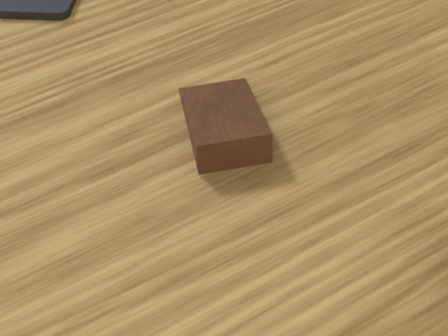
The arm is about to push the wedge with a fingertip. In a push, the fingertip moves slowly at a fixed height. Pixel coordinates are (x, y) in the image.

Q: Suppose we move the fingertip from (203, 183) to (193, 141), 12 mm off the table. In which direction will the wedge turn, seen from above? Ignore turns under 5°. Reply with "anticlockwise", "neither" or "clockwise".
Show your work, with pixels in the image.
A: In the image, it goes mostly up.
The center of mass is at (226, 126).
The push's line passes left of the center of mass.
Pushing up, left of the center of mass, turns it clockwise.
Answer: clockwise
